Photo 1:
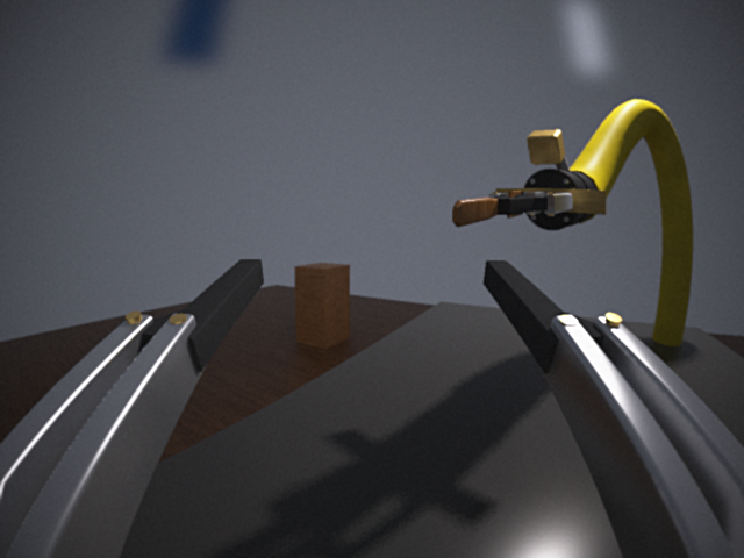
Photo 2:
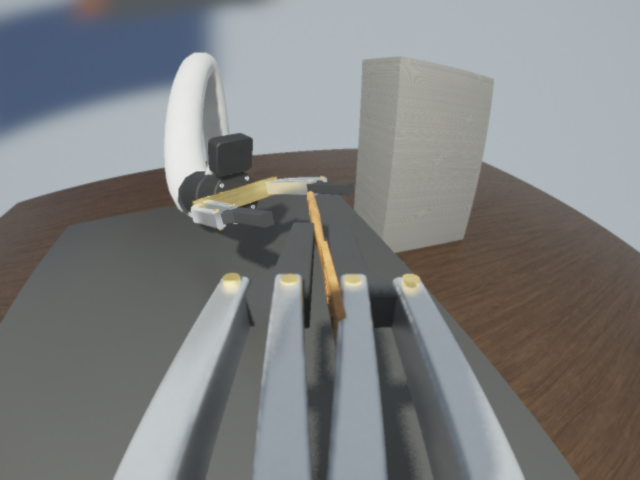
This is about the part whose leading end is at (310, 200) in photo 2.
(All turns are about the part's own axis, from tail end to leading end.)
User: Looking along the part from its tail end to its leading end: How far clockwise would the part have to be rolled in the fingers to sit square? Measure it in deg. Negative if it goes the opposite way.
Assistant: +5
